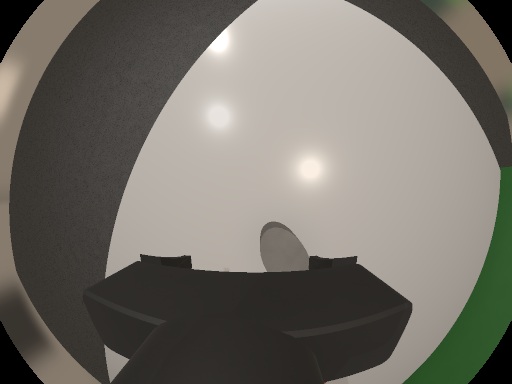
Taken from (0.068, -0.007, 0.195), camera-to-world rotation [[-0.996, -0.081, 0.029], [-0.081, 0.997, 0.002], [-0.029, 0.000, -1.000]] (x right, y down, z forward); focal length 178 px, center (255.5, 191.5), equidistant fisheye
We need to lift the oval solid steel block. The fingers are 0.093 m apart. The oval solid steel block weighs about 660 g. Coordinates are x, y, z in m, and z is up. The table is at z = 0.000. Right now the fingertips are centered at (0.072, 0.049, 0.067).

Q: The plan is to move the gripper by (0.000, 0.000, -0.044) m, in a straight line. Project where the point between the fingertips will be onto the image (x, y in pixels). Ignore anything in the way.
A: (251, 247)

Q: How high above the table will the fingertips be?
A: 0.022 m

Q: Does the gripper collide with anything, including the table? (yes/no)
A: yes

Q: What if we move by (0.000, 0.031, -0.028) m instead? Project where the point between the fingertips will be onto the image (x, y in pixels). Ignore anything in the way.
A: (248, 281)

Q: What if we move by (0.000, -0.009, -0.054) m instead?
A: (253, 236)
